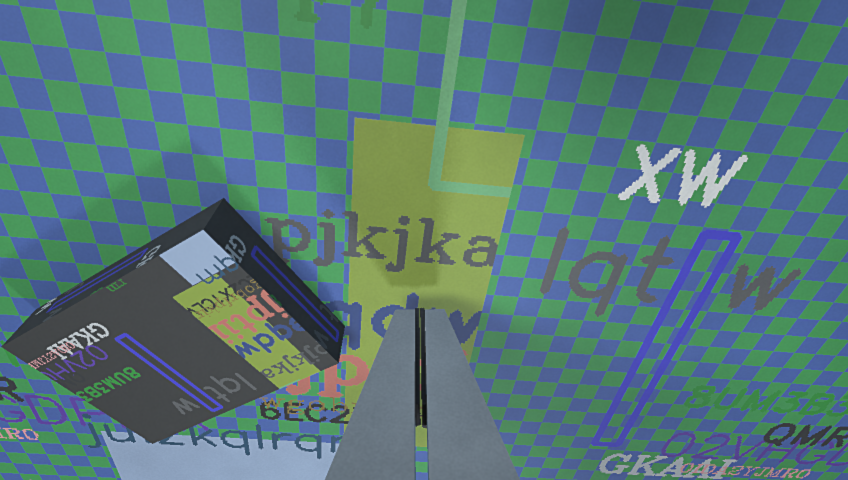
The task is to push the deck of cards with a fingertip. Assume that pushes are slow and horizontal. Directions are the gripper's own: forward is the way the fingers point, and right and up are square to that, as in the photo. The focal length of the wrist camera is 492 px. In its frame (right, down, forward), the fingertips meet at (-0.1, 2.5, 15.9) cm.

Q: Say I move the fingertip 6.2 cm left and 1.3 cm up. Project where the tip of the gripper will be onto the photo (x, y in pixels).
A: (218, 290)

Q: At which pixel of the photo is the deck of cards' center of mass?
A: (183, 335)

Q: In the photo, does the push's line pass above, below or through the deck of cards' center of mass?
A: Above it

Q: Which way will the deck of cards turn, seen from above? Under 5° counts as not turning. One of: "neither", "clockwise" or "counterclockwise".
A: counterclockwise

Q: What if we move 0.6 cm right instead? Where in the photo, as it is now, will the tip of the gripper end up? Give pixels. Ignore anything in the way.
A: (438, 317)

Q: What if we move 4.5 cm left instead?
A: (281, 320)

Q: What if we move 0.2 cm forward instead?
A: (419, 314)

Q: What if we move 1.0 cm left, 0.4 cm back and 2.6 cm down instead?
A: (391, 381)

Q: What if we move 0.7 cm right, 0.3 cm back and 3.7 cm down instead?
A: (439, 399)
